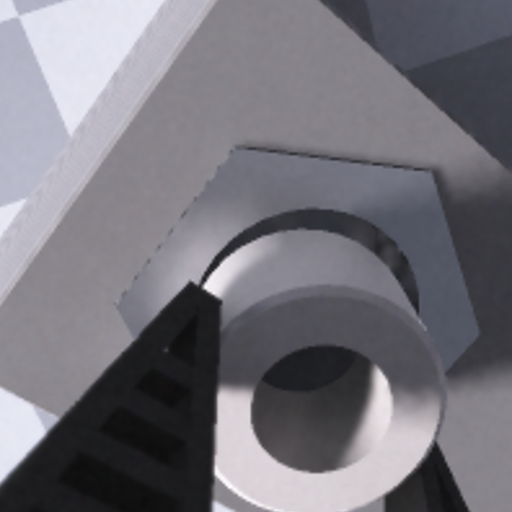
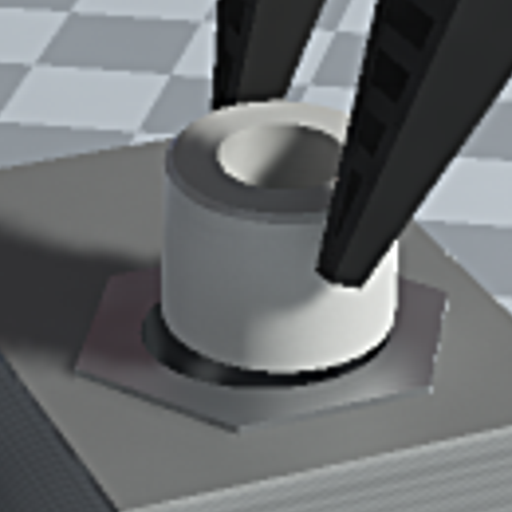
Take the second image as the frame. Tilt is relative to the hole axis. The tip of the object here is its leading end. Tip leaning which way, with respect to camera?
Away from the camera.

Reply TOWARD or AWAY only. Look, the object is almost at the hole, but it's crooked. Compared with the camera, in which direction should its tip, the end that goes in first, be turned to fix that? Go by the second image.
TOWARD

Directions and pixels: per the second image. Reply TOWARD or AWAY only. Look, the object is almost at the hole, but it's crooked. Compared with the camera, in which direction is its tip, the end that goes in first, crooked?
AWAY

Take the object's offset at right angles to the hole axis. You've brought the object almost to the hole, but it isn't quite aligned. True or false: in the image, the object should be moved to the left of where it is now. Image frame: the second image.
True

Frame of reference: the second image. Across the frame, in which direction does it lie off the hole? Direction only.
right

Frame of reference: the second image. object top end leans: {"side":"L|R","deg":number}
{"side":"R","deg":2}

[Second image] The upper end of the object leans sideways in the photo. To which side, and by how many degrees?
Right, 2°

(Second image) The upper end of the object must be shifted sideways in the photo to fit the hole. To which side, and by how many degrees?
Left, 2°
